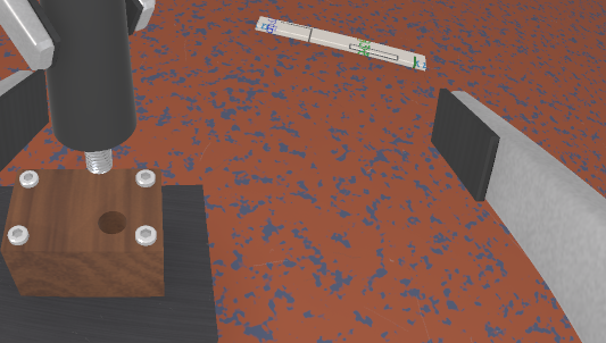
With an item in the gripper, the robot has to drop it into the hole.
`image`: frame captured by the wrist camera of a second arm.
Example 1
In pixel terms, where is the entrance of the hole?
(112, 222)

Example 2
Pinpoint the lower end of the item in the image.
(99, 164)

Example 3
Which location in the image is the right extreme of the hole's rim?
(126, 220)

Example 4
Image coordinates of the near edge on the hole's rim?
(114, 234)

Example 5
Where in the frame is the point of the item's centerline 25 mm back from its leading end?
(91, 99)

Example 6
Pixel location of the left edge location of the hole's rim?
(98, 224)

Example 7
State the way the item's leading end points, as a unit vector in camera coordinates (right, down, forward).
[-0.06, 0.73, 0.68]

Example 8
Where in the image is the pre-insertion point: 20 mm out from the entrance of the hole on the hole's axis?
(107, 182)

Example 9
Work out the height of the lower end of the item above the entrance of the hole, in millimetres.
25.1

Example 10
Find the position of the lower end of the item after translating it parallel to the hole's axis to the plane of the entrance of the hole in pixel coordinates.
(106, 216)

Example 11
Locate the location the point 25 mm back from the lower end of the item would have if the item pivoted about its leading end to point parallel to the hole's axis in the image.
(91, 99)

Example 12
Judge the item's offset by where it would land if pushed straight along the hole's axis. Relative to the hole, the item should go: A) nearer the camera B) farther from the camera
A
